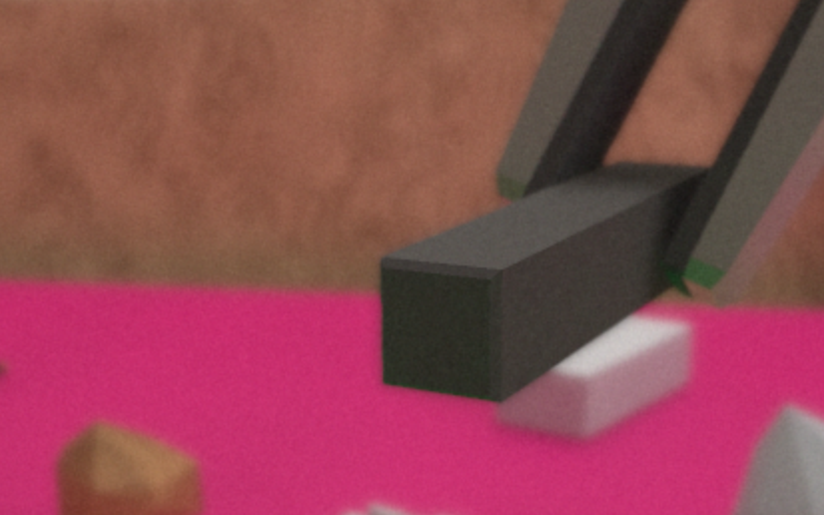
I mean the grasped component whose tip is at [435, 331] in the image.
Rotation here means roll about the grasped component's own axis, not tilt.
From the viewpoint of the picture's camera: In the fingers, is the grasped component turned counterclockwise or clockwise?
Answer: Counterclockwise
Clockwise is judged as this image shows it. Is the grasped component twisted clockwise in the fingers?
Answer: No
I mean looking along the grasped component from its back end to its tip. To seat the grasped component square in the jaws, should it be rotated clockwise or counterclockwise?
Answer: Counterclockwise
